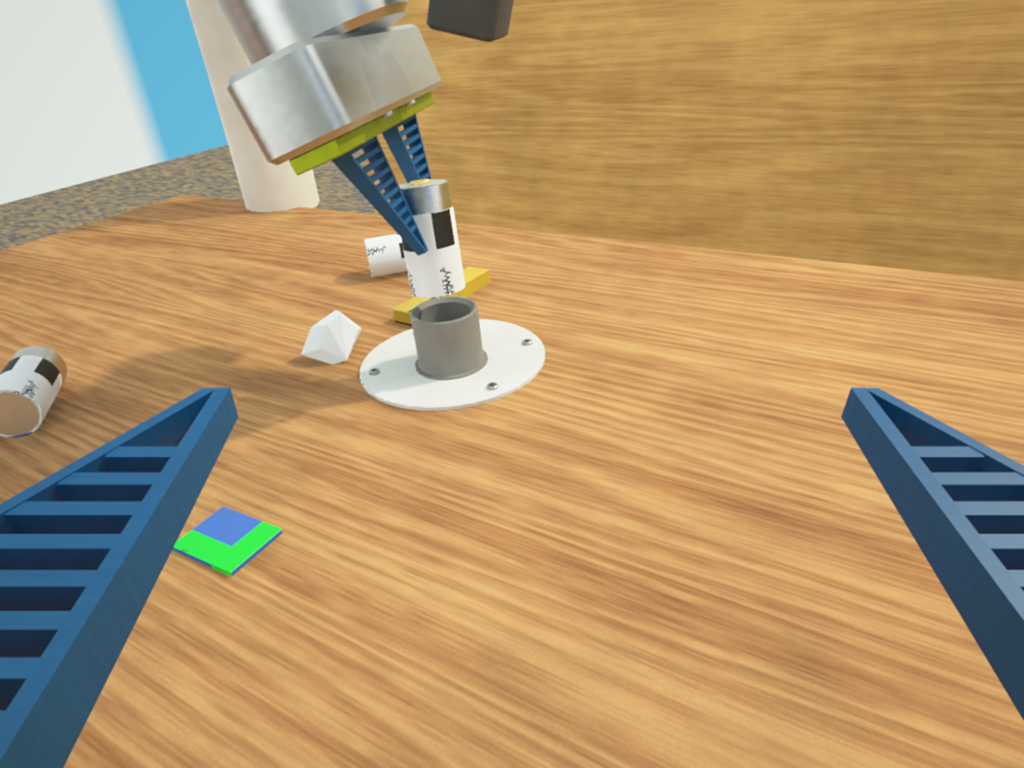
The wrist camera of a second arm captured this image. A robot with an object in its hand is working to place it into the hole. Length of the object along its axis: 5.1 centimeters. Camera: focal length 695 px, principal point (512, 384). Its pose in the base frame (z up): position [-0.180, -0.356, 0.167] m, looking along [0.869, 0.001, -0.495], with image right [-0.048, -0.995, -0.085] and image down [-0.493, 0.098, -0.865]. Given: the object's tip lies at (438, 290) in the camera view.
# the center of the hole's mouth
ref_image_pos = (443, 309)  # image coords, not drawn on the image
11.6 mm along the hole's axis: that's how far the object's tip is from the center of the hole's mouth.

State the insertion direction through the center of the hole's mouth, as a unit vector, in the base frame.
[0.00, 0.00, -1.00]
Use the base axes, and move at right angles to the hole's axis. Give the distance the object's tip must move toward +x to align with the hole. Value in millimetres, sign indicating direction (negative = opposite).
4
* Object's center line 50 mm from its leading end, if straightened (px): (422, 185)
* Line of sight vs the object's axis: 76 degrees
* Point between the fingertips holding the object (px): (431, 242)
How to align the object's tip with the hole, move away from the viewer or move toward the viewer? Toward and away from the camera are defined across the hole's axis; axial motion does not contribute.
Away
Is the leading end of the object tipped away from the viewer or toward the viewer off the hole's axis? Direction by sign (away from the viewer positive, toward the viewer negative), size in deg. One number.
-7
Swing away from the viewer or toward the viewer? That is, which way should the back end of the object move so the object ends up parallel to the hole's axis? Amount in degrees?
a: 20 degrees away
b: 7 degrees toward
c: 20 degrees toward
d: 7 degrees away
b
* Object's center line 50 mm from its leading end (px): (420, 183)
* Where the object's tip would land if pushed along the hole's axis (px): (441, 312)
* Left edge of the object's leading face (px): (411, 294)
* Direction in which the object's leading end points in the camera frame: [0.12, 0.92, 0.38]
